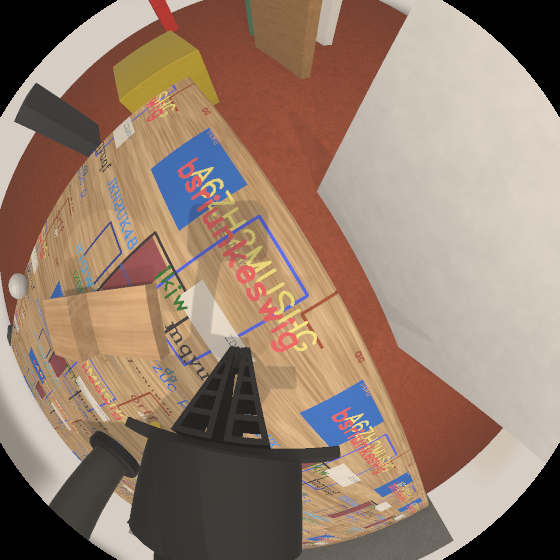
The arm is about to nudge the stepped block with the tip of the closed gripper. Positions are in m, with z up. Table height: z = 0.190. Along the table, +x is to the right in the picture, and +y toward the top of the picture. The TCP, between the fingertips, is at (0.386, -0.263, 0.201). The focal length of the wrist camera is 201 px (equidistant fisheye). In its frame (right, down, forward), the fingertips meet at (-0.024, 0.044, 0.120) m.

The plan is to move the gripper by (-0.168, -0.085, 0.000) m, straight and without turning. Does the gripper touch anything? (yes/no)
no

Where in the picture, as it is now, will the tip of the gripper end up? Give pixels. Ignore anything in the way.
(101, 399)

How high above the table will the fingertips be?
0.011 m
